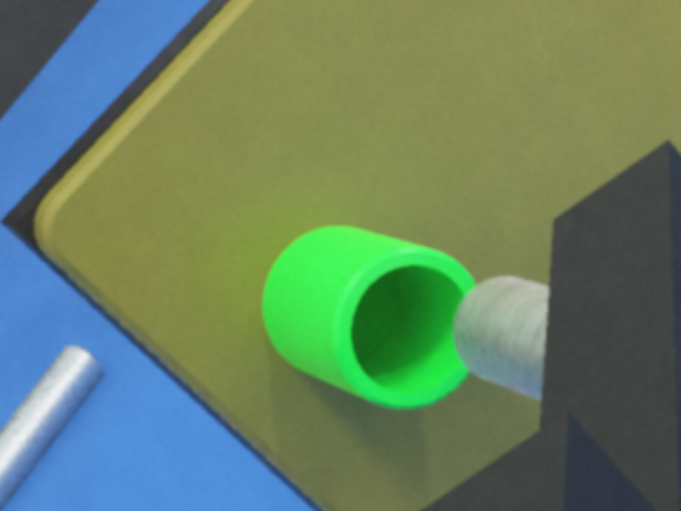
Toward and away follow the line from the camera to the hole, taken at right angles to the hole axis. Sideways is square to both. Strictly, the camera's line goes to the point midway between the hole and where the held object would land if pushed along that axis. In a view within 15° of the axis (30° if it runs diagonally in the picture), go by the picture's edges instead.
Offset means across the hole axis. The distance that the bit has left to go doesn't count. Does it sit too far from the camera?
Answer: Yes.

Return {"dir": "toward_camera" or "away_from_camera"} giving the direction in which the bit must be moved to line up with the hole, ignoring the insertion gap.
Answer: {"dir": "toward_camera"}

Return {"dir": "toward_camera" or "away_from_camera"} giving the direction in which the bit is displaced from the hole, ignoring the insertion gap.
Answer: {"dir": "away_from_camera"}

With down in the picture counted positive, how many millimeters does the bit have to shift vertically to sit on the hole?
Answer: 2 mm

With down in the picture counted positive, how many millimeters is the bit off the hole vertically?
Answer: -2 mm
